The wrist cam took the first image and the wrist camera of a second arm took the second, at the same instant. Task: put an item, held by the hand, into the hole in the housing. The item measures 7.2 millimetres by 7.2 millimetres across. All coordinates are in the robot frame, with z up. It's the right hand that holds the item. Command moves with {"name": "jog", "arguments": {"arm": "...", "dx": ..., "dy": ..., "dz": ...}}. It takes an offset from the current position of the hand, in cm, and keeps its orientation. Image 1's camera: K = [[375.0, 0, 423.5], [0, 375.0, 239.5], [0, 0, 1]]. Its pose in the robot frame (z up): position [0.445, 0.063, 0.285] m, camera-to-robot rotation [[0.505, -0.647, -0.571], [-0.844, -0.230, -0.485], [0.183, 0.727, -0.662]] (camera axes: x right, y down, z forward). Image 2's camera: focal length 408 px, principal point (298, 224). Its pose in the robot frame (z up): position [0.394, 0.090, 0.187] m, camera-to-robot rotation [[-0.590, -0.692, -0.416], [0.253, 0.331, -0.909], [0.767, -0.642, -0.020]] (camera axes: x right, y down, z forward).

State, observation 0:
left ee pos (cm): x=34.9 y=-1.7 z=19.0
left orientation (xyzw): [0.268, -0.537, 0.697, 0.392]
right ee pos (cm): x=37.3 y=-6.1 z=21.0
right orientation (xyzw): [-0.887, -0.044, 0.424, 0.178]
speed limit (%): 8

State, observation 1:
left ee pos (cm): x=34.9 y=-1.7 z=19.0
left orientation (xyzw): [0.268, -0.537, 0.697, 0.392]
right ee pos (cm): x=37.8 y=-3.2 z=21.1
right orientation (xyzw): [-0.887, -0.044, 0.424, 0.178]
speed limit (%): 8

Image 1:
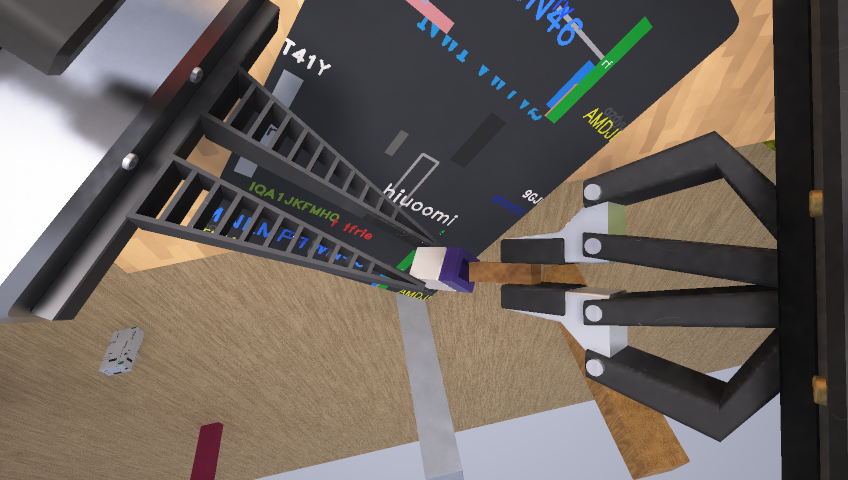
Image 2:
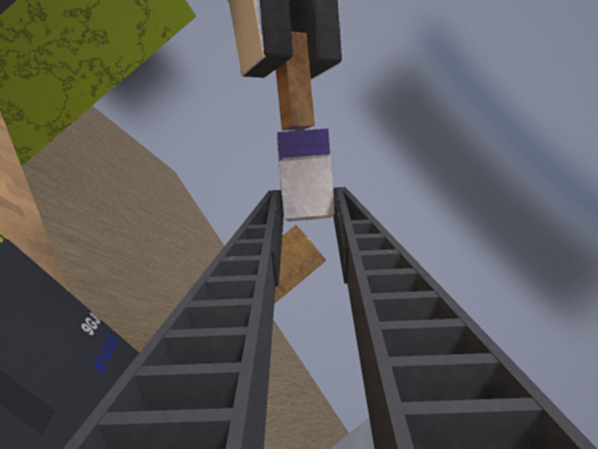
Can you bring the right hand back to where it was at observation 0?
{"name": "jog", "arguments": {"arm": "right", "dx": -0.5, "dy": -2.9, "dz": -0.1}}
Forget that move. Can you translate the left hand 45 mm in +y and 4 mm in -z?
{"name": "jog", "arguments": {"arm": "left", "dx": 0.0, "dy": 4.5, "dz": -0.4}}
